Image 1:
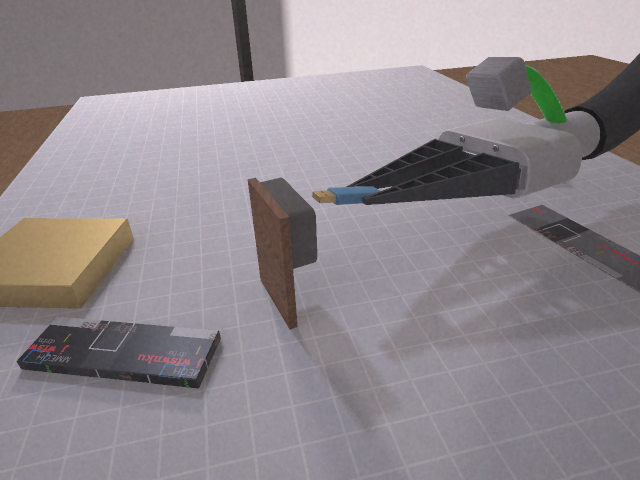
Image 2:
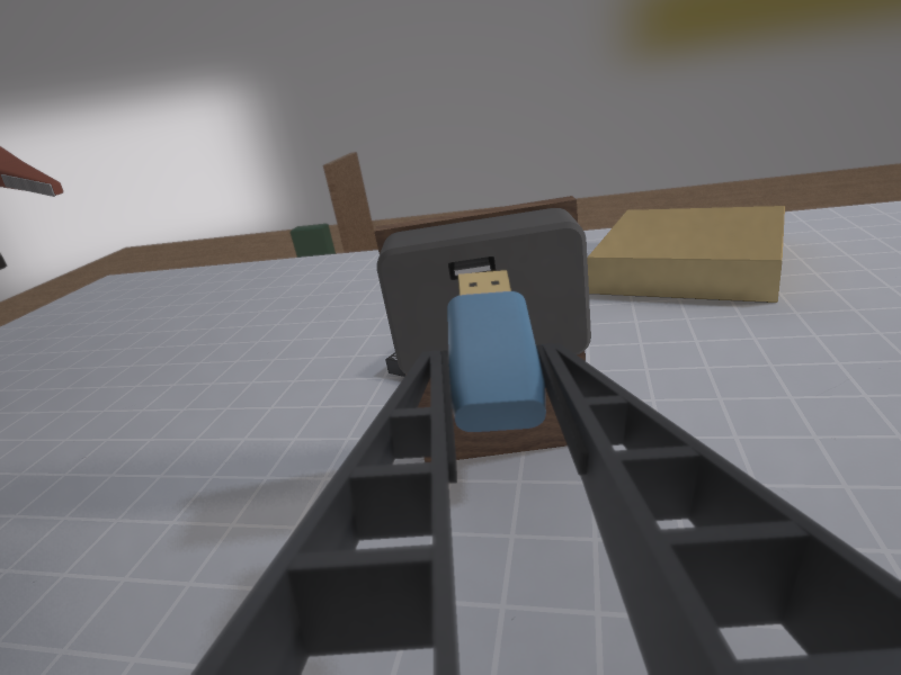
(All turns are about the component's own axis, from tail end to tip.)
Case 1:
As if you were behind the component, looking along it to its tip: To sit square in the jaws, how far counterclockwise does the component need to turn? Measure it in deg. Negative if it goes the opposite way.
-2

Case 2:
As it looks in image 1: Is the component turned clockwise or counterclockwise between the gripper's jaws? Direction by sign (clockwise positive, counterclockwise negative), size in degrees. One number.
2
